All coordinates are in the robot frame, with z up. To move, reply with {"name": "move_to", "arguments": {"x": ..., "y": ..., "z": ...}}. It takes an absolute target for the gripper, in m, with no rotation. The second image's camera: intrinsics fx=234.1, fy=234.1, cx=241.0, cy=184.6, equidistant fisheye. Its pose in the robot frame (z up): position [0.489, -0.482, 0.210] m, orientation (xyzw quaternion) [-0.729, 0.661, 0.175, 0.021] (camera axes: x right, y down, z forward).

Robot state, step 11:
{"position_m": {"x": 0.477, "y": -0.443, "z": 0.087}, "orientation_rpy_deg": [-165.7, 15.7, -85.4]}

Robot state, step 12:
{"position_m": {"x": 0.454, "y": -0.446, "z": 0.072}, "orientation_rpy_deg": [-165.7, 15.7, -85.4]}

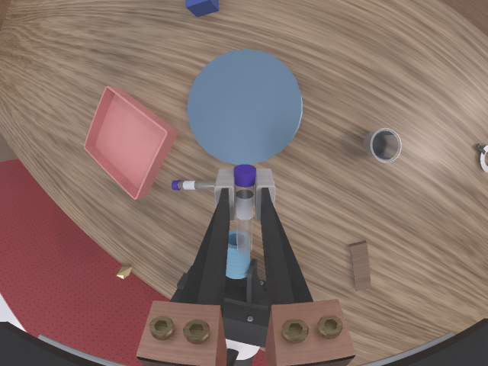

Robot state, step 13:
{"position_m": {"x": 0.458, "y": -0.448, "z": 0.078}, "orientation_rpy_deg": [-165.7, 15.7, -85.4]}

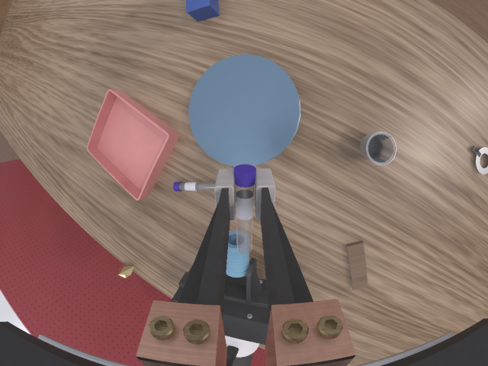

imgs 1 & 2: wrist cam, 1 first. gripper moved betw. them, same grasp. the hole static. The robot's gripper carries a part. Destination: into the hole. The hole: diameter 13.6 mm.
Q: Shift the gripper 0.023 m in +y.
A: {"name": "move_to", "arguments": {"x": 0.458, "y": -0.425, "z": 0.078}}
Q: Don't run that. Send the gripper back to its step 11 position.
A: {"name": "move_to", "arguments": {"x": 0.477, "y": -0.443, "z": 0.087}}
